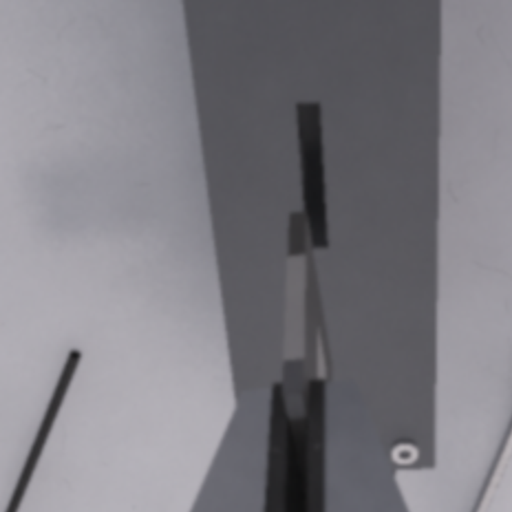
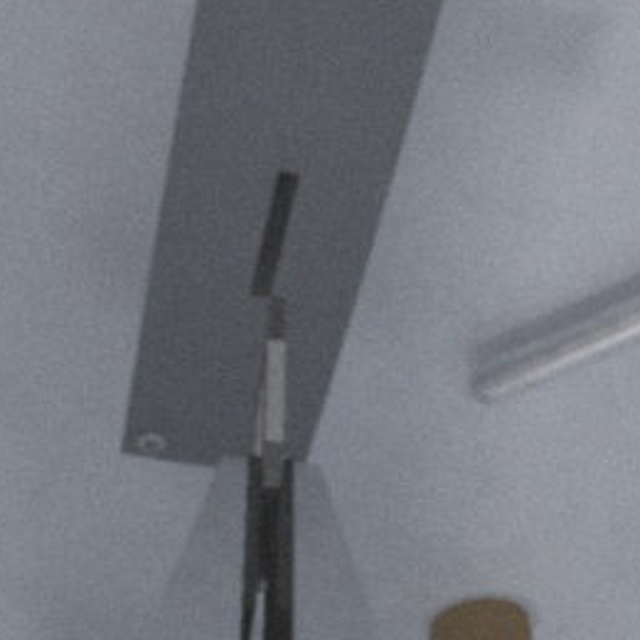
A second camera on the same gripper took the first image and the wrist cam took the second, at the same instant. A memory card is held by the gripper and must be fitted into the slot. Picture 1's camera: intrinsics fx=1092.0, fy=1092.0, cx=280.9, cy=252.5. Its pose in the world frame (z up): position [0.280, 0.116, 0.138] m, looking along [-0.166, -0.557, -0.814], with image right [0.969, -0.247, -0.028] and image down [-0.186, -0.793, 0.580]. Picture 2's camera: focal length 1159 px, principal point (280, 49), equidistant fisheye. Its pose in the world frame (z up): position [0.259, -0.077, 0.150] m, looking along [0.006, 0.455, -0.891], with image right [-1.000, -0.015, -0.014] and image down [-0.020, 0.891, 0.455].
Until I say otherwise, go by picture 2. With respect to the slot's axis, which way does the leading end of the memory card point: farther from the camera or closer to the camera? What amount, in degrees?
0 deg

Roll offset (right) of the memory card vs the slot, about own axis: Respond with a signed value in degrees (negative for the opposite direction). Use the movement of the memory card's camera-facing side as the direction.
-5

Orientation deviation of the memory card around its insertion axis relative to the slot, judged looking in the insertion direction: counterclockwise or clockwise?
counterclockwise
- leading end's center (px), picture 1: (311, 289)
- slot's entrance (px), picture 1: (313, 178)
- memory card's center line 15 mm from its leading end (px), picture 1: (310, 368)
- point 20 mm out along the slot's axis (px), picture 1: (312, 257)
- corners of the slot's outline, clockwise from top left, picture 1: (295, 103), (320, 101), (328, 248), (306, 249)
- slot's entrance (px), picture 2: (273, 237)
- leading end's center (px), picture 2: (268, 360)
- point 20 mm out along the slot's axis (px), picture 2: (271, 318)
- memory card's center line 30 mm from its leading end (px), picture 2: (263, 524)
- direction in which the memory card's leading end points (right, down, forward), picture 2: [0.01, -0.45, 0.89]
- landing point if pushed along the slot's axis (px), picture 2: (272, 242)
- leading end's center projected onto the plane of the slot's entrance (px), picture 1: (312, 173)
